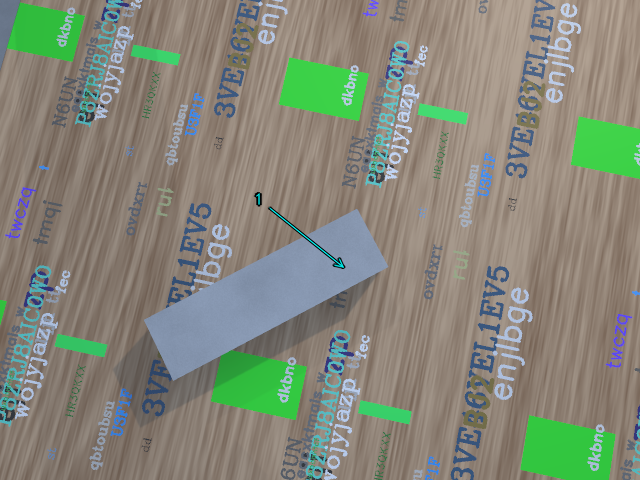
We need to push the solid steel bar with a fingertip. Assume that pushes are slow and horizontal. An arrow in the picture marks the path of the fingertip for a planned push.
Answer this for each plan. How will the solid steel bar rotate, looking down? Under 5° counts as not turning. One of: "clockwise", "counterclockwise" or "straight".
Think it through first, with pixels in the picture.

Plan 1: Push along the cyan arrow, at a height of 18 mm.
Center of mass: (269, 292)
Path: (269, 208) to (343, 266)
Looking along the push, its line passes 40 mm left of the center of mass.
Pushing on the left turns it clockwise.
Answer: clockwise
